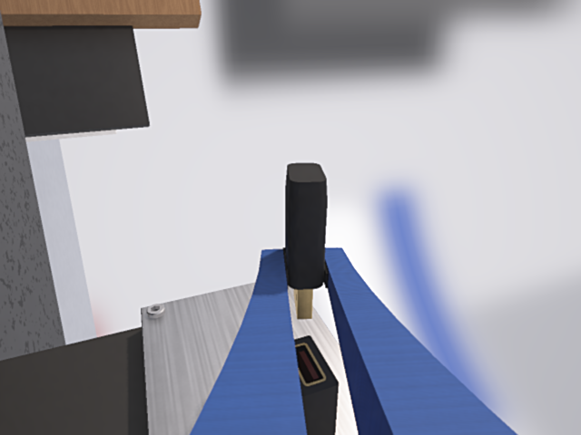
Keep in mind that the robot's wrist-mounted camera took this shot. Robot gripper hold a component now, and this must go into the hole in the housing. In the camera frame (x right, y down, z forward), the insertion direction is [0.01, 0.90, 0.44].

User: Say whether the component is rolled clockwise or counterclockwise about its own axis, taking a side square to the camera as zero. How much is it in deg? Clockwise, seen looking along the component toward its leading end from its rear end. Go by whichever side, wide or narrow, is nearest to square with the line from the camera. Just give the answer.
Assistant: Counterclockwise, 6°
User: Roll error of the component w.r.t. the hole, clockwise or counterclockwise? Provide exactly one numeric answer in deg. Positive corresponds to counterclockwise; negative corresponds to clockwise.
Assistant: -17
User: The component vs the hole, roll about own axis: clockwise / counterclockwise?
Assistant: Clockwise
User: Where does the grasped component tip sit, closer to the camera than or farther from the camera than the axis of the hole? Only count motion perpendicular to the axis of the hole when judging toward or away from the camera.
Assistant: Farther
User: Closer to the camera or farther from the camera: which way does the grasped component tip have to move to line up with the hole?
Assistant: Closer
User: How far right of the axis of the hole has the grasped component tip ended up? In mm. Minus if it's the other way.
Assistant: -1.0
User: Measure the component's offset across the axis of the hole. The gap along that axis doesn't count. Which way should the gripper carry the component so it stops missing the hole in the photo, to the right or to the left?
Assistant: It should carry it to the right.
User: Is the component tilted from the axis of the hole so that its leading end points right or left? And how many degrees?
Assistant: Left, 1°
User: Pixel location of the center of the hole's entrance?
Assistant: x=305, y=363
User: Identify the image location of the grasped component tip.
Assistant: x=302, y=306
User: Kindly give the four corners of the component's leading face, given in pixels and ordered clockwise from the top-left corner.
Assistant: x=293, y=295, x=307, y=294, x=312, y=319, x=296, y=320
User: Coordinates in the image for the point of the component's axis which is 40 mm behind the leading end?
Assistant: x=305, y=181
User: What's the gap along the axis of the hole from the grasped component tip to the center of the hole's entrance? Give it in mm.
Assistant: 1.5 mm
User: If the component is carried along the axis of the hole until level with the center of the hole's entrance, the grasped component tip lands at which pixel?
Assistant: x=302, y=310
